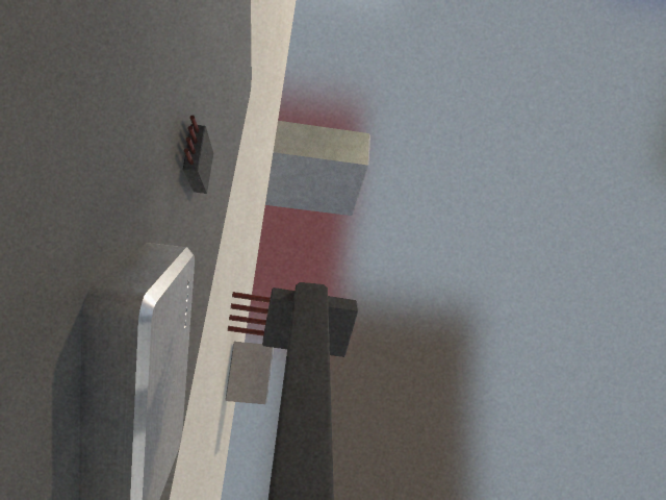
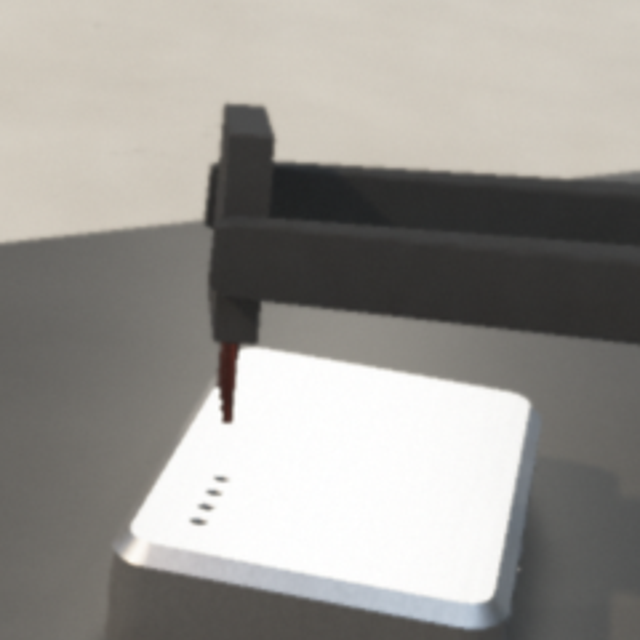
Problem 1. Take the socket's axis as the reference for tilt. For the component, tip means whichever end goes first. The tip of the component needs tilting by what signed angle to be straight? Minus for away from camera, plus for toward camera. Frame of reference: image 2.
-3.6°
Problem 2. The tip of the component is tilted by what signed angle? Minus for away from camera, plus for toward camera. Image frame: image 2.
+3.6°
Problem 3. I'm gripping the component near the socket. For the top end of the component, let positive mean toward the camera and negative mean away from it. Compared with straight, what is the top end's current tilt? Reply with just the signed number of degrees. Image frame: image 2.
-3.6
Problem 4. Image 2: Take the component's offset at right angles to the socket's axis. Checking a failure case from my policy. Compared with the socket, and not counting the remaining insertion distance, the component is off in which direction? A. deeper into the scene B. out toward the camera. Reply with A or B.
A
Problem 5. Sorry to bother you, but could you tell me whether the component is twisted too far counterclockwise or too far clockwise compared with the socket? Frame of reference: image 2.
Counterclockwise
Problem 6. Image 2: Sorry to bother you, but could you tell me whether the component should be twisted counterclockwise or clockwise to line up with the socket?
Clockwise
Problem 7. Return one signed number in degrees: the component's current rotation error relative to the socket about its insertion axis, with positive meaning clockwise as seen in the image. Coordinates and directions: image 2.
-14.9
